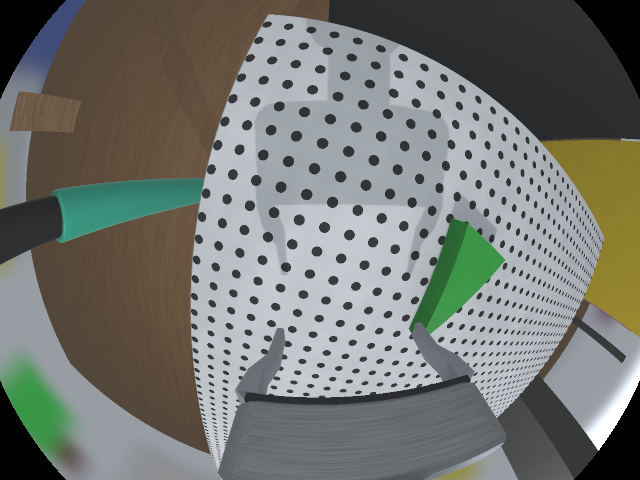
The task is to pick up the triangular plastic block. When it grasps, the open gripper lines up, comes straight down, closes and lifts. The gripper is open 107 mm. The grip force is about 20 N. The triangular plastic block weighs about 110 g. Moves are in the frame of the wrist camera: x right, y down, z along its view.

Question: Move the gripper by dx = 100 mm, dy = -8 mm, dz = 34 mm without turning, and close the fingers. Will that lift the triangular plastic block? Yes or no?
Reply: Yes

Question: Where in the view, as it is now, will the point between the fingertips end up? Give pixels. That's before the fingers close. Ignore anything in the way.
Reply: [440, 305]

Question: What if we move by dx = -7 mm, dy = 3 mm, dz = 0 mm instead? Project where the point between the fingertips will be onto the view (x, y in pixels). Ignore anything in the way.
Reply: [342, 338]

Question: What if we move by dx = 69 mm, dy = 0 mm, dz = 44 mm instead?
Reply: [410, 312]
